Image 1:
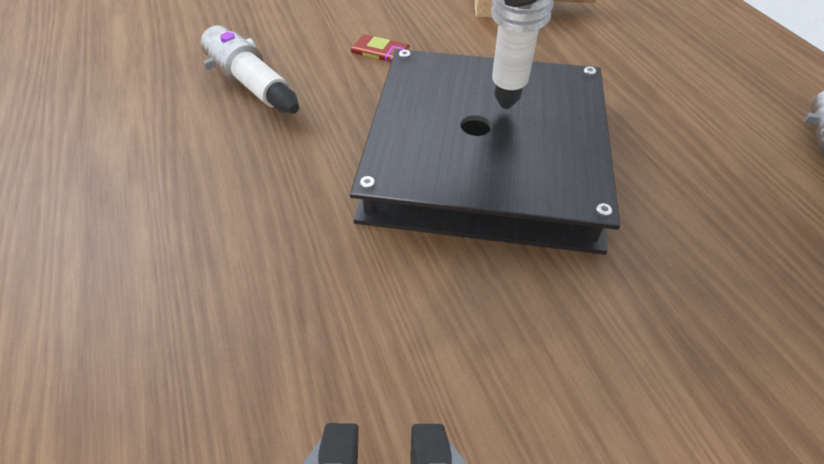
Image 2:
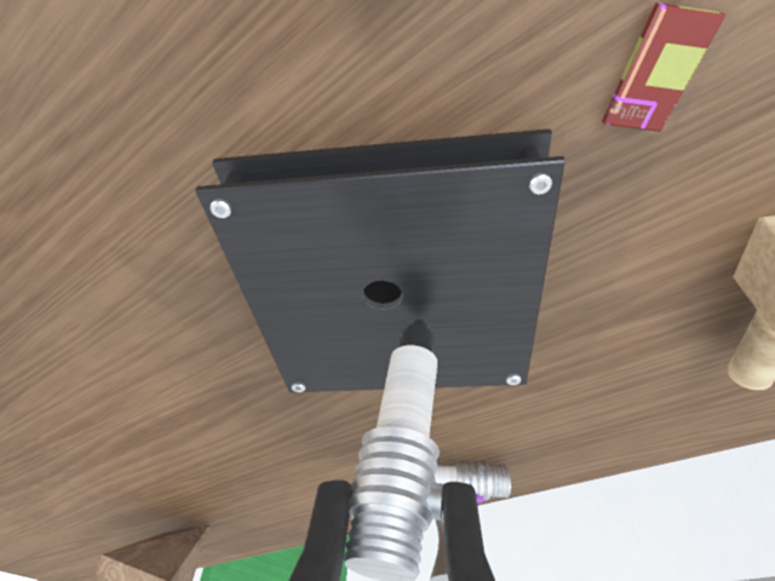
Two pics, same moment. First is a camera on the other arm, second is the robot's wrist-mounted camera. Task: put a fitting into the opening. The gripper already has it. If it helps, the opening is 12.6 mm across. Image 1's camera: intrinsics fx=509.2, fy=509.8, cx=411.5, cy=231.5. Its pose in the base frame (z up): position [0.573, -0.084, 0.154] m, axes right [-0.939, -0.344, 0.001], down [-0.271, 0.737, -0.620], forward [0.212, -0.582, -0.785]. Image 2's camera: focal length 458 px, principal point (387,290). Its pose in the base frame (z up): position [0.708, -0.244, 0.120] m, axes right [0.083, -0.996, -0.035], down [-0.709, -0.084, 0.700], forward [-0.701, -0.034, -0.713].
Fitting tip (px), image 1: (506,104)
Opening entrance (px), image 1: (476,125)
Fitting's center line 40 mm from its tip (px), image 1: (519,21)
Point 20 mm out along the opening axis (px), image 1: (481,83)
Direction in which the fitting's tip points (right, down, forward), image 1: [0.04, 0.51, 0.86]
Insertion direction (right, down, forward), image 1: [0.00, 0.62, 0.78]
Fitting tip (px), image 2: (419,324)
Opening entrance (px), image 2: (382,295)
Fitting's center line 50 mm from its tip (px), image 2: (396,471)
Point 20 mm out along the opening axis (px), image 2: (379,344)
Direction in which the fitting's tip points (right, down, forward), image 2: [0.17, -0.69, 0.71]
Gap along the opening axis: 3.1 mm
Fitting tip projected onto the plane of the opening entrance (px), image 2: (419,317)
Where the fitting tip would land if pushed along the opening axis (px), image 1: (505,110)
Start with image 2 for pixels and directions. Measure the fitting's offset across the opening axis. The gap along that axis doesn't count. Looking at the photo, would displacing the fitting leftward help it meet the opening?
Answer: Yes
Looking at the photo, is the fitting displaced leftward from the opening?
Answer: No
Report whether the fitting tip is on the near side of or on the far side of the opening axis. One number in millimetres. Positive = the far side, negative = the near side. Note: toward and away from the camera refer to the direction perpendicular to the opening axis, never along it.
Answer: 10.1
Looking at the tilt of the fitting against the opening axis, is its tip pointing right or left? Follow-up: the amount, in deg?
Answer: Right, 8°
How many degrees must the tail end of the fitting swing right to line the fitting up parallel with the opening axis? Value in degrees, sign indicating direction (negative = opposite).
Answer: 8
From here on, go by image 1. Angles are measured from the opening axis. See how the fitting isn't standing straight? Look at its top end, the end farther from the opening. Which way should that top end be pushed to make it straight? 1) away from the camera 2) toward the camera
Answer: 1
